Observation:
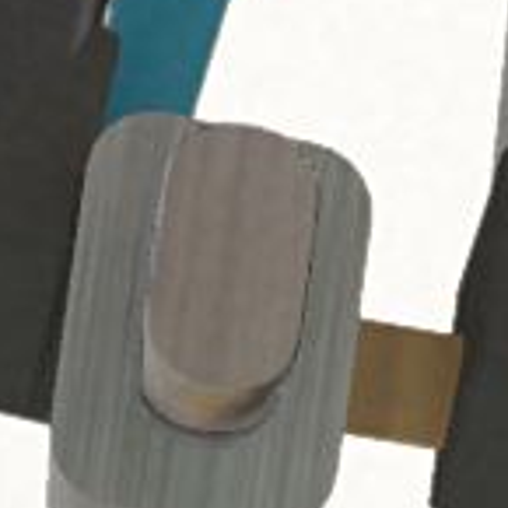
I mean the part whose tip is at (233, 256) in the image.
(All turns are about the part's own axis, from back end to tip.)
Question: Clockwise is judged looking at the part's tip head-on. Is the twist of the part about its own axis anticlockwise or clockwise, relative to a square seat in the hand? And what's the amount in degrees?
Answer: anticlockwise, 5°
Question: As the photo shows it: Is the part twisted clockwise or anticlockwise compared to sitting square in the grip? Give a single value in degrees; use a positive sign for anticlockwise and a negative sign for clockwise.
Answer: 5
